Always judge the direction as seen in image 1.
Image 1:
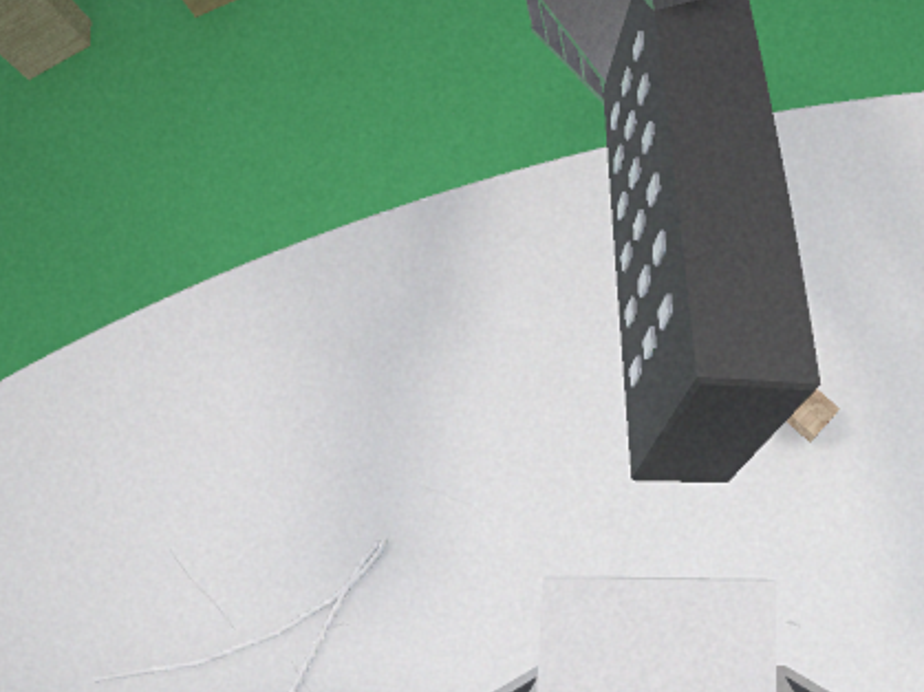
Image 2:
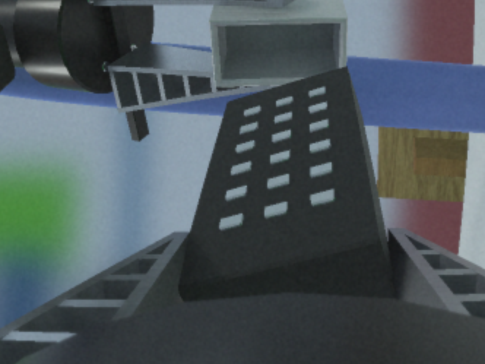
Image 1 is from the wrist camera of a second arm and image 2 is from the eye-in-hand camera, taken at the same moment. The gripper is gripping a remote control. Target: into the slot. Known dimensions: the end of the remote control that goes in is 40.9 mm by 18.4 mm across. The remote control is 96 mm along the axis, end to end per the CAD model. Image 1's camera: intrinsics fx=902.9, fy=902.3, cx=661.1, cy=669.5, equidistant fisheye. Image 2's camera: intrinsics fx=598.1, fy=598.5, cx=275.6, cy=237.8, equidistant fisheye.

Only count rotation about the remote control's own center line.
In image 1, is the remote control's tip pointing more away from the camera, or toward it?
Toward
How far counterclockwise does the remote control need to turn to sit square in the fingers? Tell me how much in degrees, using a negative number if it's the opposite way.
17
